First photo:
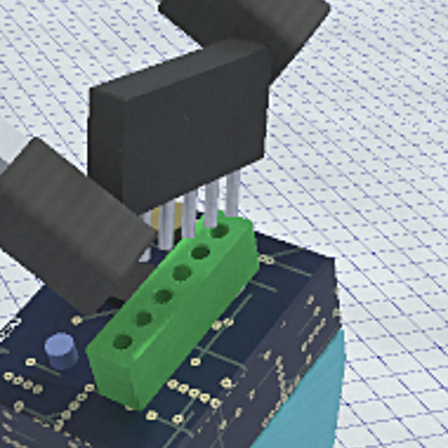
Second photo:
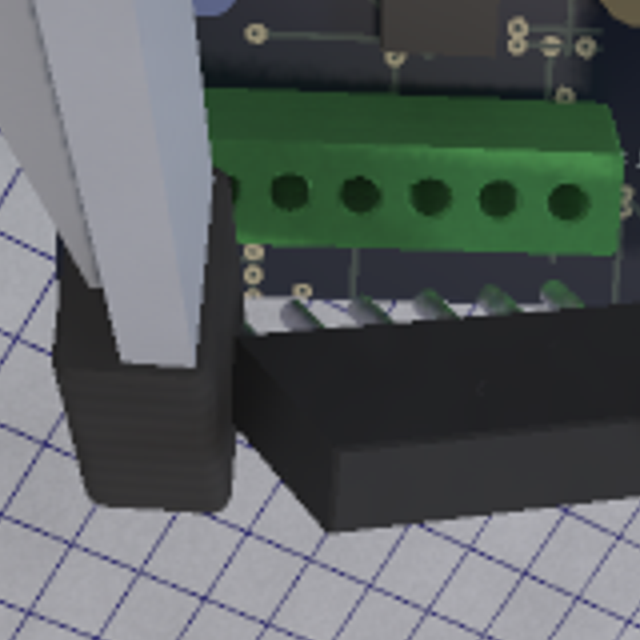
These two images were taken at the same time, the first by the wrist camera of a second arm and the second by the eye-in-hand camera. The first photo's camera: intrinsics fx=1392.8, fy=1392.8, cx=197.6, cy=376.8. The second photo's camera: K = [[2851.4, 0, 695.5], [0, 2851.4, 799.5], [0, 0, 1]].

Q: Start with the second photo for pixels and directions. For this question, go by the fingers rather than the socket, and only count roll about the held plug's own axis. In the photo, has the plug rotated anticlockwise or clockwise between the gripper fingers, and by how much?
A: It has rotated 3° clockwise between the fingers.

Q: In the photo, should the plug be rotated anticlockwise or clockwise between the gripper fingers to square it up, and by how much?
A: It should be rotated 3° anticlockwise between the fingers.

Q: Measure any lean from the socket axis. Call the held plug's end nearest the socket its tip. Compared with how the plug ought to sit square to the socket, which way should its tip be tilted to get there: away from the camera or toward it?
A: Away from the camera

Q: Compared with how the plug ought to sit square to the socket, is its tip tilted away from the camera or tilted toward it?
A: Toward it

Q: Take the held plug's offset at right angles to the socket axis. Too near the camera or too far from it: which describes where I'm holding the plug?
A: Too far from it.

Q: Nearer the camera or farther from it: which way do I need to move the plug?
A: Nearer the camera.

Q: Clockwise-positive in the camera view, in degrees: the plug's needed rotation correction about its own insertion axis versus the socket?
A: -4°

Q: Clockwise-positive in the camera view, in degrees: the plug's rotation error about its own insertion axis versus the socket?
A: 4°

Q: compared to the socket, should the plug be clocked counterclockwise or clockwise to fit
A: counterclockwise

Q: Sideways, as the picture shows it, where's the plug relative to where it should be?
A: Too far left

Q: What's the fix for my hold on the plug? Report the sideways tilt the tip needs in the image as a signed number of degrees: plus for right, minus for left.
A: 21°

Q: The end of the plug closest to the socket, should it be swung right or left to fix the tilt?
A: It should be swung right.
